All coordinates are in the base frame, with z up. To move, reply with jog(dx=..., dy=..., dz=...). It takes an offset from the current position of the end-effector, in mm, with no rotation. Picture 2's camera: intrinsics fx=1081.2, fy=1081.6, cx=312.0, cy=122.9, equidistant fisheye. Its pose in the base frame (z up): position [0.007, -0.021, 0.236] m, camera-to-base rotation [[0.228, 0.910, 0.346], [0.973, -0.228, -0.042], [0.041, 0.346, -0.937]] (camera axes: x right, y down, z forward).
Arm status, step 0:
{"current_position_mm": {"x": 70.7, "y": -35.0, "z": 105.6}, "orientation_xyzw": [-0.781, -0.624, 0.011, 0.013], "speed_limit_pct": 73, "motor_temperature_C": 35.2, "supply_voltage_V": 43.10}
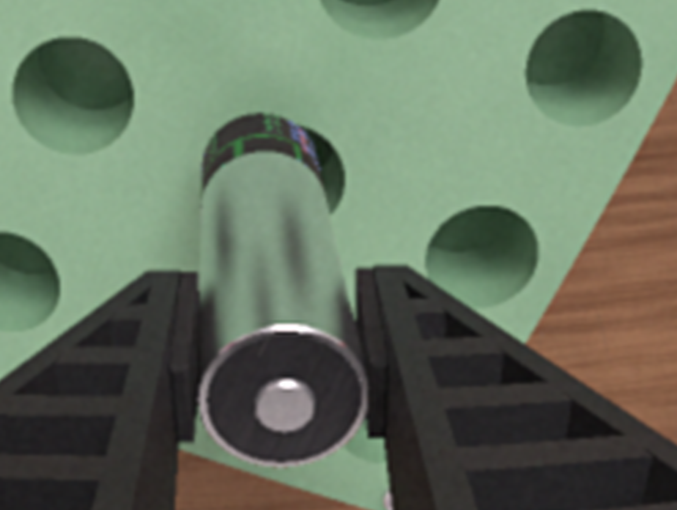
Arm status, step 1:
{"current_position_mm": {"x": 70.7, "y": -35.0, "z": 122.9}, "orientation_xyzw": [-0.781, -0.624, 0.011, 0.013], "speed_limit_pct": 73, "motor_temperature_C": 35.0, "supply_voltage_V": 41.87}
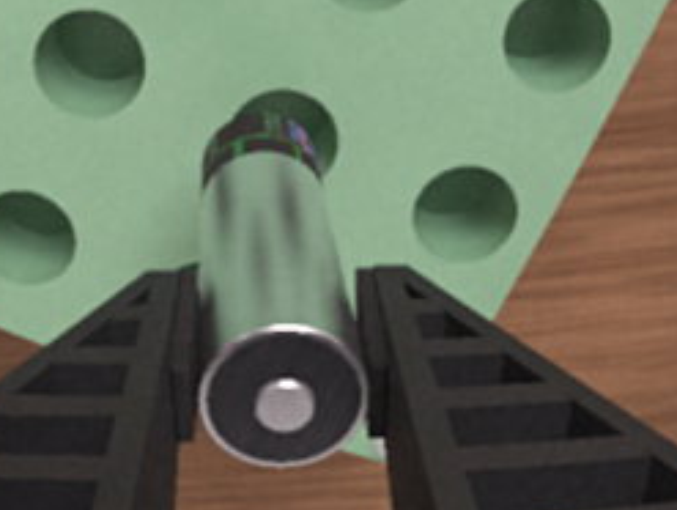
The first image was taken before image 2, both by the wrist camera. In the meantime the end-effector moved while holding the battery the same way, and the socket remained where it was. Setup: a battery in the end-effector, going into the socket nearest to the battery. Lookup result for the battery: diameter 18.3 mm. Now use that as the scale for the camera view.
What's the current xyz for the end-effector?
{"x": 70.7, "y": -35.0, "z": 122.9}
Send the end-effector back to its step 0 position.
jog(dx=0.0, dy=0.0, dz=-17.3)
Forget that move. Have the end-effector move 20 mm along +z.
jog(dx=0.0, dy=0.0, dz=20.0)
